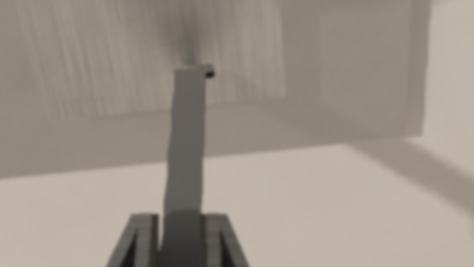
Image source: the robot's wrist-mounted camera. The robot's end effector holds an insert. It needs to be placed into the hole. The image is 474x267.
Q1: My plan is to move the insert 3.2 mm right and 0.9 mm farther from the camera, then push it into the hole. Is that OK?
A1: Not yet. Swing the insert's tail end 4° right and 19° farther from the camera, pivoting on its tip. Roll it 5° counterclockwise, as seen from its tail end. Then make that move, and push it straight in.

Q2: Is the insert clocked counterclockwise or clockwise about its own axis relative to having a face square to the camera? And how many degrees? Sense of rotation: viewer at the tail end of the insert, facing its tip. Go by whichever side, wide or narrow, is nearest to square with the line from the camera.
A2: Can't tell exactly from this view: probably between 4° clockwise and 25° counterclockwise. I'd look again from closer, or from another side.

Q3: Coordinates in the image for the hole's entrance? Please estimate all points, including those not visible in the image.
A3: (206, 71)

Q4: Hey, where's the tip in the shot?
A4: (191, 72)

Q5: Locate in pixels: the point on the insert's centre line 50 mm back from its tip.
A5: (182, 218)

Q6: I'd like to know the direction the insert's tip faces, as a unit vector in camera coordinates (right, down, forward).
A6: [0.02, -0.37, 0.93]

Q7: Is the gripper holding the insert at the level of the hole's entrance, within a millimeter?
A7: yes

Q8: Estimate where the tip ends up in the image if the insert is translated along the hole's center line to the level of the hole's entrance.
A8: (190, 69)
